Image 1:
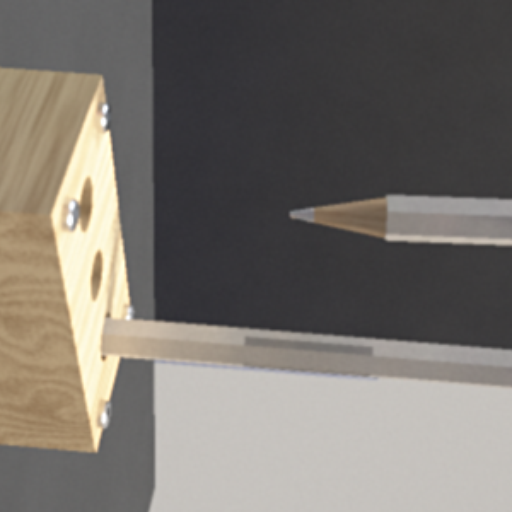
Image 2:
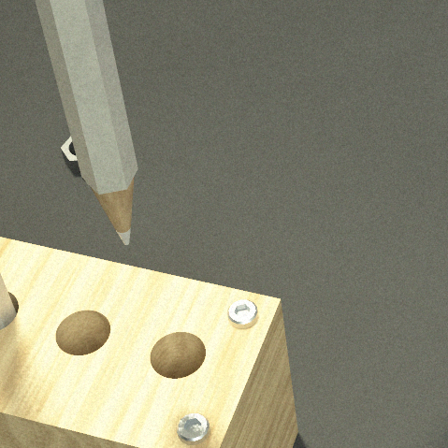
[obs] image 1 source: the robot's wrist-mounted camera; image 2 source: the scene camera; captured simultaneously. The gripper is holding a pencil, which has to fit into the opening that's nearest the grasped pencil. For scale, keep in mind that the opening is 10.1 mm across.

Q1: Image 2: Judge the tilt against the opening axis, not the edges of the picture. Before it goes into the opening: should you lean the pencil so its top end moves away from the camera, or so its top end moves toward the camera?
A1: away
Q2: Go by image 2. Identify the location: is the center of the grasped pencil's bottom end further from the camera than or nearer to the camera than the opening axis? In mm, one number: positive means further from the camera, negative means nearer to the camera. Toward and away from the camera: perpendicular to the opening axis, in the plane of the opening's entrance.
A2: -2
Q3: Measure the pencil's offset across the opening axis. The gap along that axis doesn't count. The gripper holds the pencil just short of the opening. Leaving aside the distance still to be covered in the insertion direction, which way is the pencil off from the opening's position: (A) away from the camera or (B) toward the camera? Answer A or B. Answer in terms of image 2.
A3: B
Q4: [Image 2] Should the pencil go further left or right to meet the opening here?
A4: right
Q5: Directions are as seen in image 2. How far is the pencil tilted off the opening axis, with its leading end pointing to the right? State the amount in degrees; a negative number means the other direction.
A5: -1
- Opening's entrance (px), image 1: (86, 204)
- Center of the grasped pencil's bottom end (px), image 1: (290, 214)
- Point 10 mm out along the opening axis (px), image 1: (142, 208)
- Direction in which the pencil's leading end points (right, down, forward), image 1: [-1.00, -0.04, 0.05]
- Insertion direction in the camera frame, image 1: [-1.00, -0.07, 0.04]
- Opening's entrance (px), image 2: (177, 354)
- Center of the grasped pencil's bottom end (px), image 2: (126, 243)
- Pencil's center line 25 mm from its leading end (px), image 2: (101, 138)
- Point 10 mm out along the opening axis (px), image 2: (170, 322)
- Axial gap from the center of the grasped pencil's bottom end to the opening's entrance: 36 mm
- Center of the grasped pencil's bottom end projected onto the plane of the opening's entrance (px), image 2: (160, 368)
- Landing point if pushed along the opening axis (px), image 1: (91, 199)
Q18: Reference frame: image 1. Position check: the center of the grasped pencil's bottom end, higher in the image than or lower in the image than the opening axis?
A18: Higher
